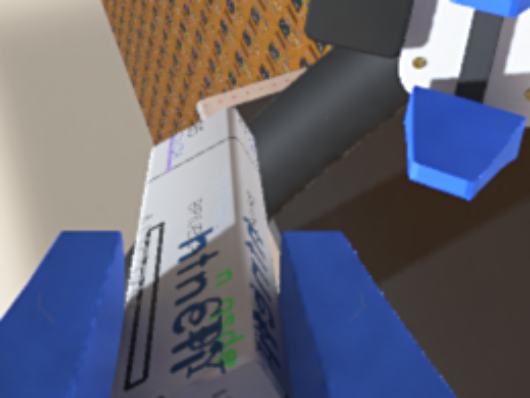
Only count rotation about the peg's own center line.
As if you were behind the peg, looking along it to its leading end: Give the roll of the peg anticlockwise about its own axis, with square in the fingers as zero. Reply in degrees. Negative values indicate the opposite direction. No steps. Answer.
+31
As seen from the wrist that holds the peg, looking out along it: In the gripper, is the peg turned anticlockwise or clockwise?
anticlockwise
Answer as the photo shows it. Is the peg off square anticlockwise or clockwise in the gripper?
anticlockwise
